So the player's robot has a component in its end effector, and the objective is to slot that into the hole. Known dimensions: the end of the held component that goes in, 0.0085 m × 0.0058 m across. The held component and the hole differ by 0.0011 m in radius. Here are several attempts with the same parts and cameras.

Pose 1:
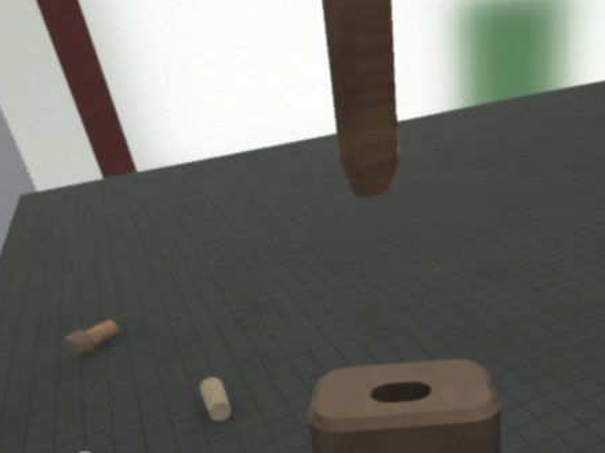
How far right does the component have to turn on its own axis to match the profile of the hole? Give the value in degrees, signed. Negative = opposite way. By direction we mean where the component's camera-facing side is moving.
-28
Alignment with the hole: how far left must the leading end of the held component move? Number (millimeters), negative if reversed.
-2

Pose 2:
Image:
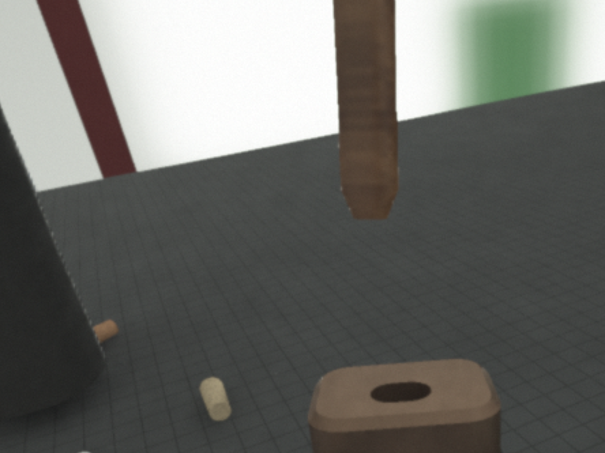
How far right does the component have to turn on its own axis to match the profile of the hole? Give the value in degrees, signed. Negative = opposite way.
21
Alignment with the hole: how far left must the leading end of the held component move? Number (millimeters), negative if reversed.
-2
